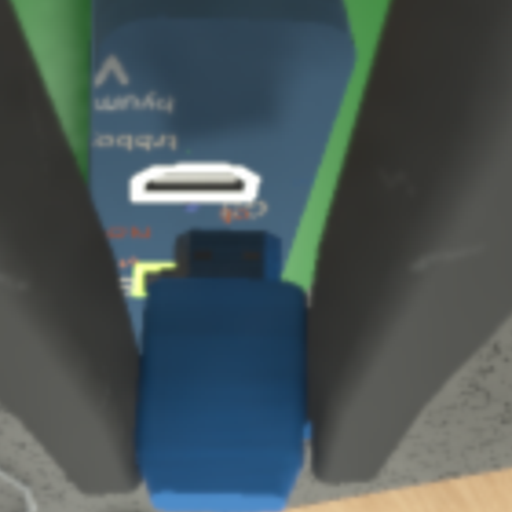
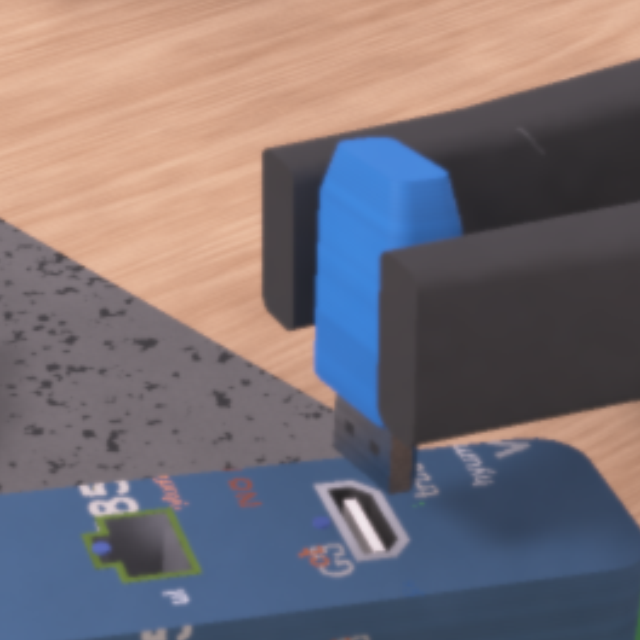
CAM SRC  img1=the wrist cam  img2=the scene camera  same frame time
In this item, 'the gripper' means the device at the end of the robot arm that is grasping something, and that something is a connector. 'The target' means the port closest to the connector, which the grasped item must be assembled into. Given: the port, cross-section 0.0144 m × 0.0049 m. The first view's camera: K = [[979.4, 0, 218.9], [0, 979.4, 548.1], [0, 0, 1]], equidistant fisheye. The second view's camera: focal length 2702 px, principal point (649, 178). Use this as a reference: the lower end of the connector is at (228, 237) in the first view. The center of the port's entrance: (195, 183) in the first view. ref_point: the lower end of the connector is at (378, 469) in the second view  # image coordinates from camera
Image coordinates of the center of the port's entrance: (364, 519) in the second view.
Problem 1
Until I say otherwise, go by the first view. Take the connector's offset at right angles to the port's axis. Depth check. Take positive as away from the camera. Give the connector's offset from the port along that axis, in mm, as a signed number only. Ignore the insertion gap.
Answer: +1

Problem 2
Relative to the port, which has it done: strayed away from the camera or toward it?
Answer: away

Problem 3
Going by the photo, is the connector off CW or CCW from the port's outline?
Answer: It's off 8° CCW.

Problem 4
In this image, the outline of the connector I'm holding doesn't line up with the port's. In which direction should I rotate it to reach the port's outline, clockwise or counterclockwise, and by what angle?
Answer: Clockwise, 8°.

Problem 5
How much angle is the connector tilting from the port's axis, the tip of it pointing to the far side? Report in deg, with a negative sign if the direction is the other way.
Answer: 1

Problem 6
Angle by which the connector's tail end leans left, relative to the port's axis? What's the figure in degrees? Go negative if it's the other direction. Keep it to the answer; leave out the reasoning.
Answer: 7
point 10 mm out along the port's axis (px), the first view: (201, 243)
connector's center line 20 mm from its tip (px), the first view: (223, 372)
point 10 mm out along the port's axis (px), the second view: (371, 444)
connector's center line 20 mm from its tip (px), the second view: (385, 304)
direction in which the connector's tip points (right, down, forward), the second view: [-0.07, 0.95, 0.30]
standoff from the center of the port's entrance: 9 mm
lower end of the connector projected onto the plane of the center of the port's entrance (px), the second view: (372, 536)
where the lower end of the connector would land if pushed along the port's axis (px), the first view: (222, 184)

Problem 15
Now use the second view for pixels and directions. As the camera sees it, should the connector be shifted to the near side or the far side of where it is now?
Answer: the far side

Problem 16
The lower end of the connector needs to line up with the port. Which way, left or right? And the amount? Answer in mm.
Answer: 1 mm left

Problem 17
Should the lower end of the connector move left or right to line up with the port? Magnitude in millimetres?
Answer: 1 mm left
